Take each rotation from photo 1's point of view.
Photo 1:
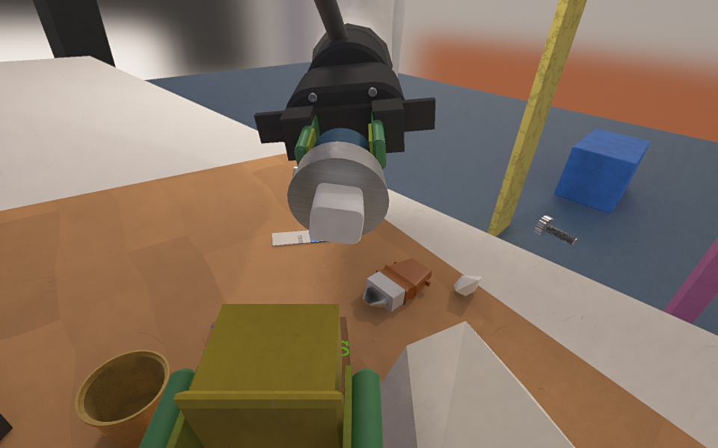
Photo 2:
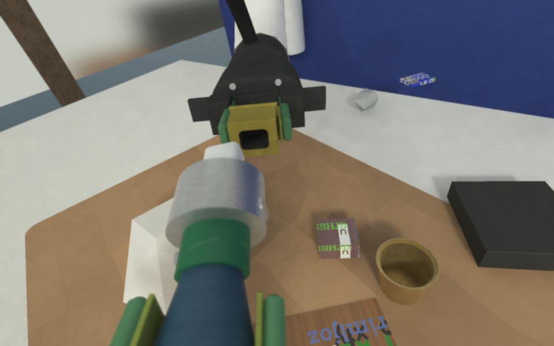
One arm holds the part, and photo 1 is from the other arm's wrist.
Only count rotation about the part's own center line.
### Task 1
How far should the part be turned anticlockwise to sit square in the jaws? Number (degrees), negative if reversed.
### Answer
13

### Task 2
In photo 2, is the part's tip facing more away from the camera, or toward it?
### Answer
Away
